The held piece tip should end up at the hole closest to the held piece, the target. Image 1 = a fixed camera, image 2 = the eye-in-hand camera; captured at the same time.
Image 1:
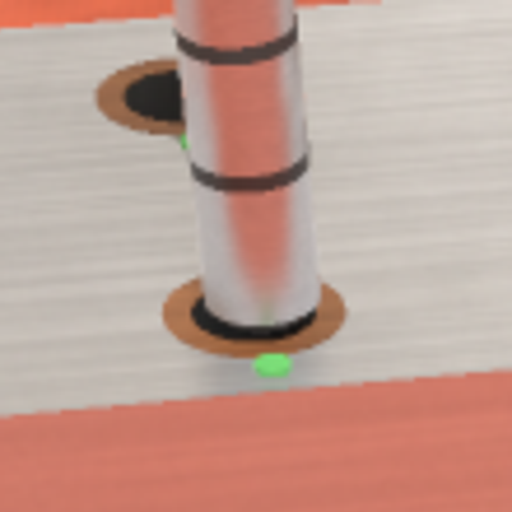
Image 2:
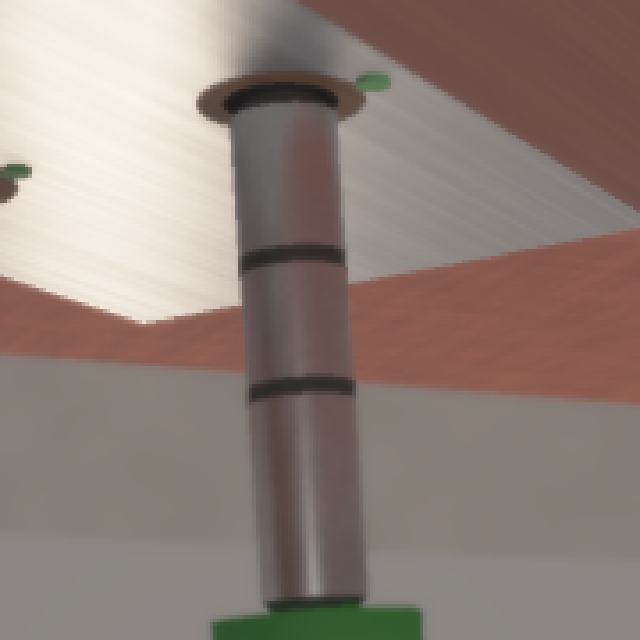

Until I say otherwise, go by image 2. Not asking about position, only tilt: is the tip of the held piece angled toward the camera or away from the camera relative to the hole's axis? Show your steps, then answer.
If it were straight, the held piece would be seen about 70° from end-on
It's seen about 73° from end-on
Its tail end leans 73 - 70 = 3° away from the camera, so its tip points toward the camera
Final answer: Toward
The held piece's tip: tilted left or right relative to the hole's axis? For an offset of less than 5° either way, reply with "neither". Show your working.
Tip at (282, 103)
20 mm back along its center line: (304, 446)
If it were straight, that would be at (290, 444)
The difference has a component of 13.9 px right
At about 17.12 px/mm, that's 13.9 / 17.12 = 0.8 mm
Its tail end leans asin(0.8 / 20) = 2° that way, so its tip points left
Final answer: neither
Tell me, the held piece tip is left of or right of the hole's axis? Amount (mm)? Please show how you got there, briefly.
Tip at (282, 103), hole at (280, 102)
Gap along the axis ≈ 0.3 mm
Pushed straight in, it lands at (281, 98)
Its miss has a component of 1.4 px right
Scale that way ≈ 17.08 px/mm
Offset = 1.4 / 17.08 = 0.1 mm
Final answer: Right, 0.1 mm
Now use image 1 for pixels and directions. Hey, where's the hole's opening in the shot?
(254, 312)
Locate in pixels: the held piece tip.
(264, 311)
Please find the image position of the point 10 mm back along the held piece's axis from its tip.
(248, 147)
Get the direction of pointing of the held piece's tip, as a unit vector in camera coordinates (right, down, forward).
[0.00, 0.77, 0.64]
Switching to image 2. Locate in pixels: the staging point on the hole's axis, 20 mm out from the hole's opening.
(289, 442)
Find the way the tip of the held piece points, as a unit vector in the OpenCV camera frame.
[-0.07, -1.00, -0.02]
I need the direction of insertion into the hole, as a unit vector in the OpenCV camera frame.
[-0.03, -1.00, 0.02]
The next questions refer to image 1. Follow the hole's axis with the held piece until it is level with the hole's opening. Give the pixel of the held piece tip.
(264, 315)
